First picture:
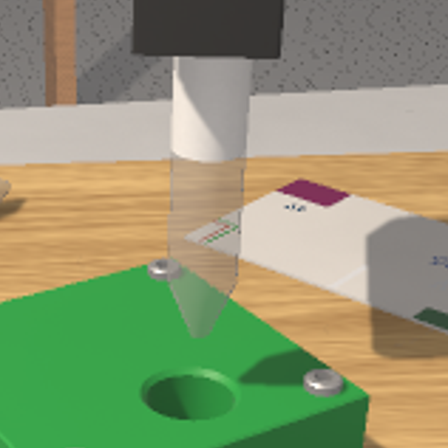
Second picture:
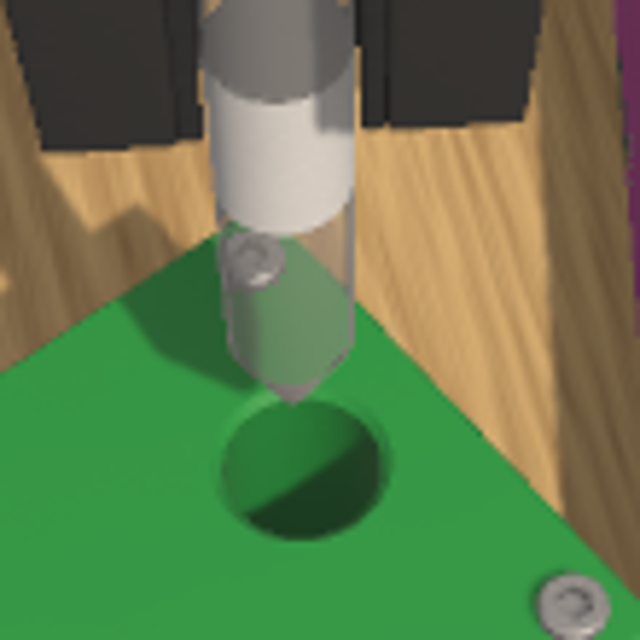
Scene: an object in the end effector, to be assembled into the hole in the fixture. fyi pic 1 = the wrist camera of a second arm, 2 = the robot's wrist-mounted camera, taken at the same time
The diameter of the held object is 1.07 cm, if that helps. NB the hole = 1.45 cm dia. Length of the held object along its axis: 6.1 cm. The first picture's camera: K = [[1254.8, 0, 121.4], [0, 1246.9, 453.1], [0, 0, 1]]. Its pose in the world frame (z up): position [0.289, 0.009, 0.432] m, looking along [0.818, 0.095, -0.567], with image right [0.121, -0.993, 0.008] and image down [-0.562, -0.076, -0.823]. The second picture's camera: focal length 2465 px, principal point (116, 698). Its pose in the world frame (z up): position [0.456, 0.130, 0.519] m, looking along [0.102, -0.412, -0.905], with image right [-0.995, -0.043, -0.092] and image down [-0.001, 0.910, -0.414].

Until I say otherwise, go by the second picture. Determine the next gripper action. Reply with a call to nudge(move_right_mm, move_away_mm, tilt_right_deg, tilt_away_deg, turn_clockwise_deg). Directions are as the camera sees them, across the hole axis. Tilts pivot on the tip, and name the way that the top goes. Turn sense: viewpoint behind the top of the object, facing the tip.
nudge(0.4, -1.0, 0, 0, 0)
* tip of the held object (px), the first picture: (199, 334)
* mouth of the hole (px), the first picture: (190, 393)
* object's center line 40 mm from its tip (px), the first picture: (211, 83)
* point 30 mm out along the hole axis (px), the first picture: (198, 222)
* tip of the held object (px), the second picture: (293, 390)
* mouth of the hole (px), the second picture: (301, 462)
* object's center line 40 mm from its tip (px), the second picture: (279, 96)
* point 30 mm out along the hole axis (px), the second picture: (291, 272)
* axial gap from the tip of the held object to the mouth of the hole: 10.7 mm
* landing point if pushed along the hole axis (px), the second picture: (296, 452)
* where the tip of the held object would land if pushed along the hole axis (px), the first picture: (196, 392)
